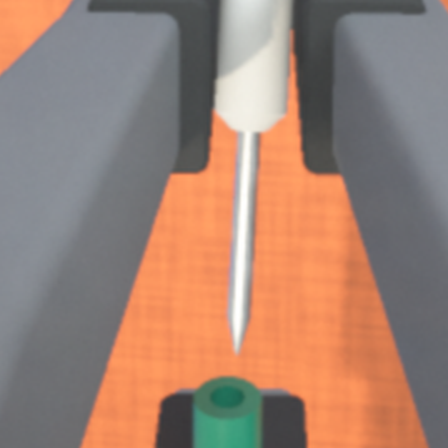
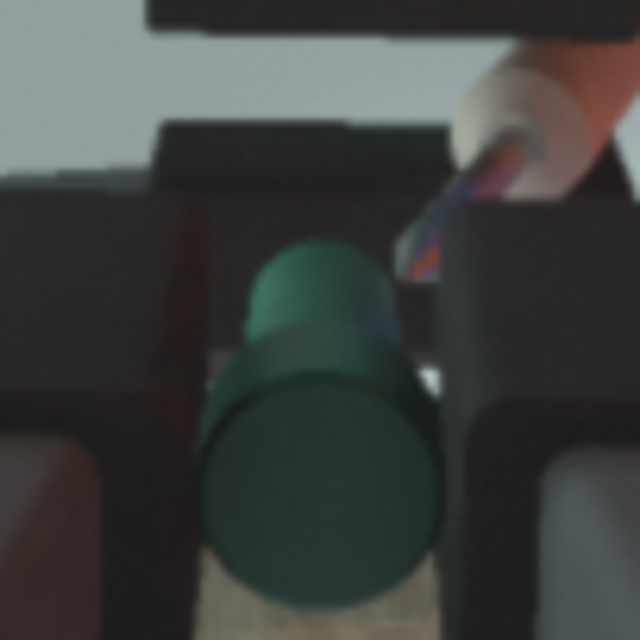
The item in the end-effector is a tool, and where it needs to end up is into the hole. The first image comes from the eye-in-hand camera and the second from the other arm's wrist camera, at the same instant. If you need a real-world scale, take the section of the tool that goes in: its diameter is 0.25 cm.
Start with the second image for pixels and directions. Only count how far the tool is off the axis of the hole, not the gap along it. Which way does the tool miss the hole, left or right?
right
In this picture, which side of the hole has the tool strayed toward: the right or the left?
It has strayed toward the right.
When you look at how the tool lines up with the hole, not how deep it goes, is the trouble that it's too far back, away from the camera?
No
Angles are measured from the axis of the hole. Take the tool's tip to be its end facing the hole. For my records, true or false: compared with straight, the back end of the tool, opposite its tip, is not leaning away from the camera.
True
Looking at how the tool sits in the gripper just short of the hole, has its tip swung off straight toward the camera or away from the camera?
Its tip has swung 2° away from the camera.
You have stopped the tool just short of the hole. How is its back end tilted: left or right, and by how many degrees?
Right, 16°
